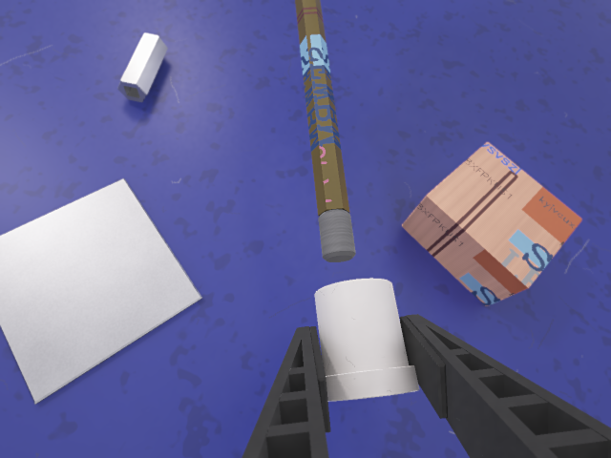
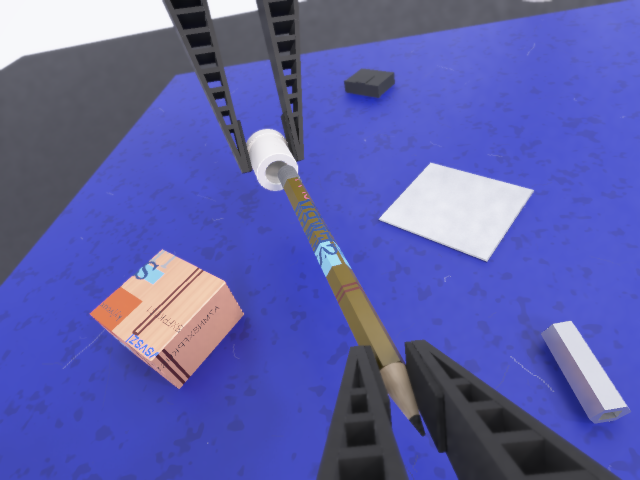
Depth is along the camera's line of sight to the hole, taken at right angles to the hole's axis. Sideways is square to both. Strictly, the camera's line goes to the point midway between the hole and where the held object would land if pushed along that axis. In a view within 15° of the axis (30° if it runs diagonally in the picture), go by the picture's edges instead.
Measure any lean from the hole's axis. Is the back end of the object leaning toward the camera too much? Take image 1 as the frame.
Yes
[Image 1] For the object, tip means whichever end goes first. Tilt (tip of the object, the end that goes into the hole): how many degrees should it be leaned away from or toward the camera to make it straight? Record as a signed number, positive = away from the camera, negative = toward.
-3°
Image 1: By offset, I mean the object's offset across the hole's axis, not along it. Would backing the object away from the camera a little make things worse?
No
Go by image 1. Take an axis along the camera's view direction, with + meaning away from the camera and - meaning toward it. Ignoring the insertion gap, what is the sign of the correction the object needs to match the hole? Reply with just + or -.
+
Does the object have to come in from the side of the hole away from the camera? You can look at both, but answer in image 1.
No
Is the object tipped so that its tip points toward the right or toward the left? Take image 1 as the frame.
Its tip points toward the left.
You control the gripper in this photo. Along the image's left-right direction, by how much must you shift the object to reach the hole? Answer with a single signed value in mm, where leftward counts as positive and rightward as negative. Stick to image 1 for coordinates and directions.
-3 mm
